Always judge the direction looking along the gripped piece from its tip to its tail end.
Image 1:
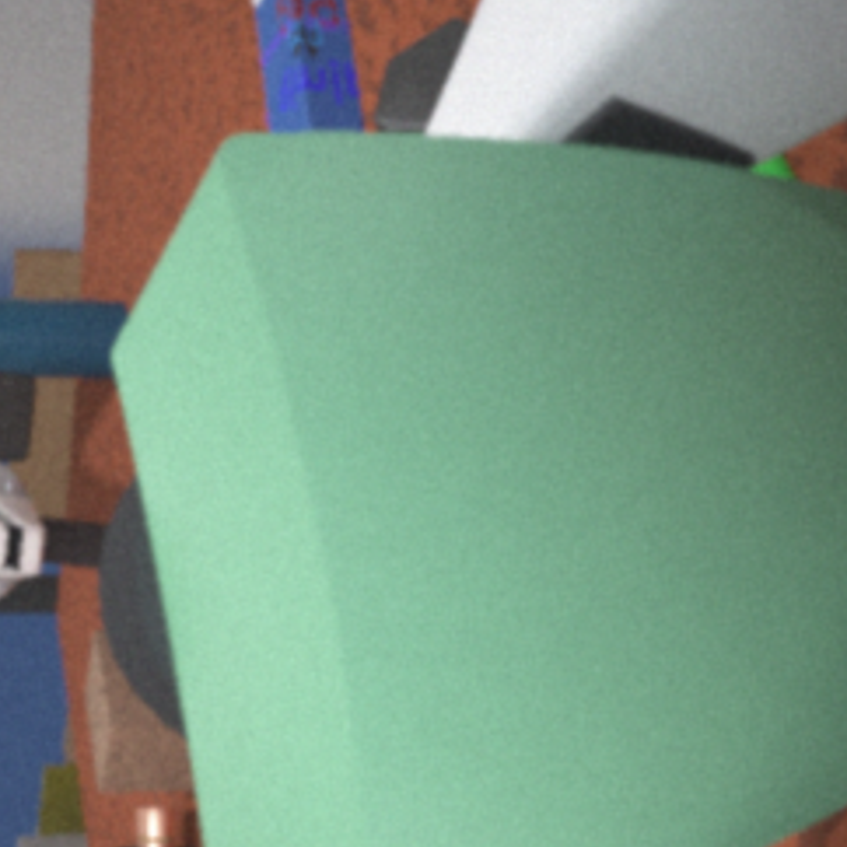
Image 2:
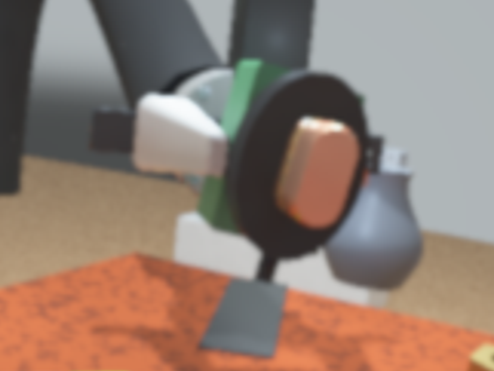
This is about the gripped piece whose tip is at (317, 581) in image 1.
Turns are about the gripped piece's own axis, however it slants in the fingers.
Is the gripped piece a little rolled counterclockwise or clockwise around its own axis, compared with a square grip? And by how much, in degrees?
clockwise, 11°
